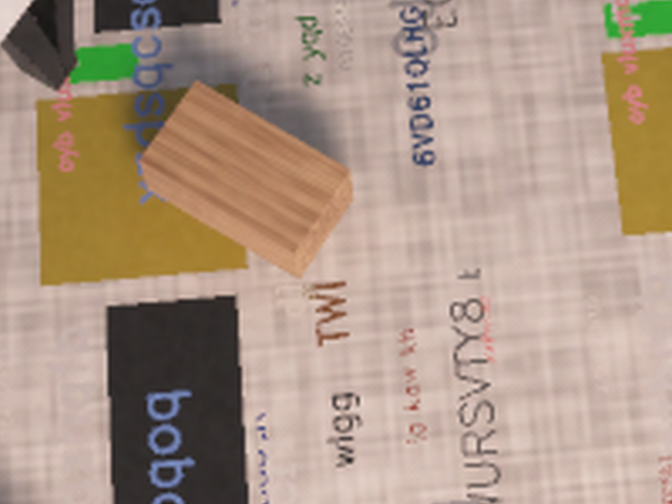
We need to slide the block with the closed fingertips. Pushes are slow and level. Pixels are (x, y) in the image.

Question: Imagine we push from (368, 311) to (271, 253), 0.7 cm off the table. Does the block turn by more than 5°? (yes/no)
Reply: yes
